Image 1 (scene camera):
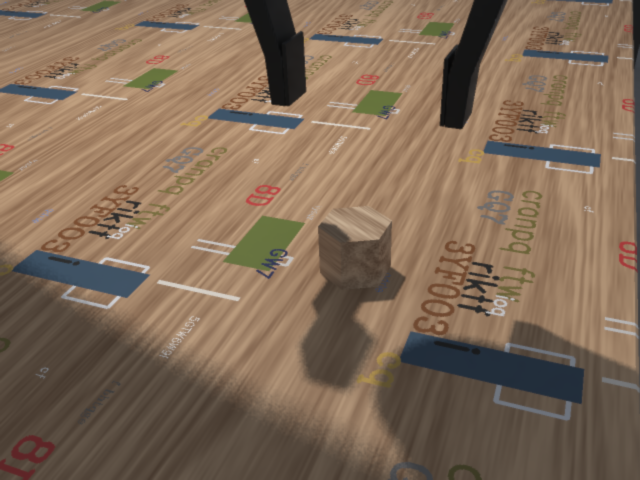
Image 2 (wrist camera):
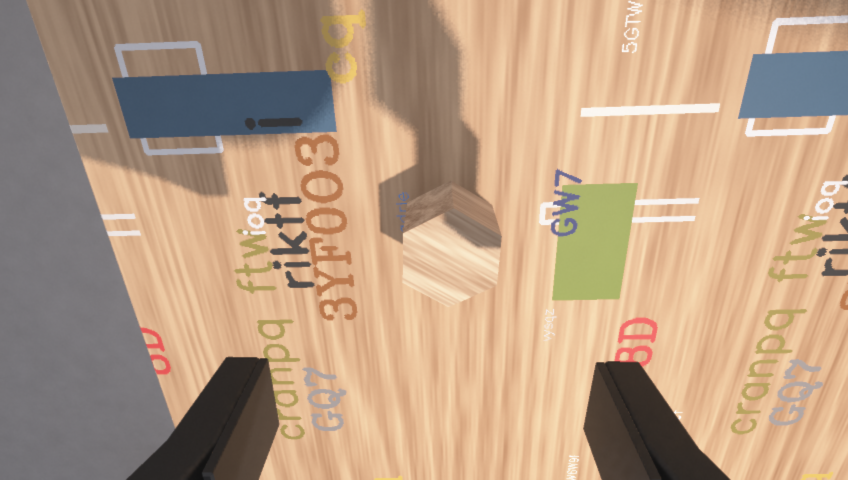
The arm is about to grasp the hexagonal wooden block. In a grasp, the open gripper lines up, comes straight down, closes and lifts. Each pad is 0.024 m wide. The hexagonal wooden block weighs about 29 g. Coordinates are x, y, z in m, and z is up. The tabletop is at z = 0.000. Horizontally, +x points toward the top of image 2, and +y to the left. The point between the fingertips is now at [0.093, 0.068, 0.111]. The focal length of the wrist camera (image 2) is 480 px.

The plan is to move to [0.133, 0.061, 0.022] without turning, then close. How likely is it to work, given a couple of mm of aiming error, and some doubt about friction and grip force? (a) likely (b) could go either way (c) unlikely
c

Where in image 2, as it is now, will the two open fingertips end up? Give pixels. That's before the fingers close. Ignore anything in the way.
[345, 159] and [557, 160]

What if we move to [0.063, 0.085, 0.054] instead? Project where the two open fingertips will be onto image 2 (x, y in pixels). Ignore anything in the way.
[285, 349] and [496, 351]

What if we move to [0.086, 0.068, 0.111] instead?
[278, 411] and [584, 416]

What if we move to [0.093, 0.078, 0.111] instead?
[238, 391] and [551, 395]

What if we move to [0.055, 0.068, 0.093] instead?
[304, 440] and [557, 444]

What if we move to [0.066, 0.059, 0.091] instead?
[329, 410] and [586, 413]

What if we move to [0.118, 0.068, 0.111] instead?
[261, 316] and [603, 319]
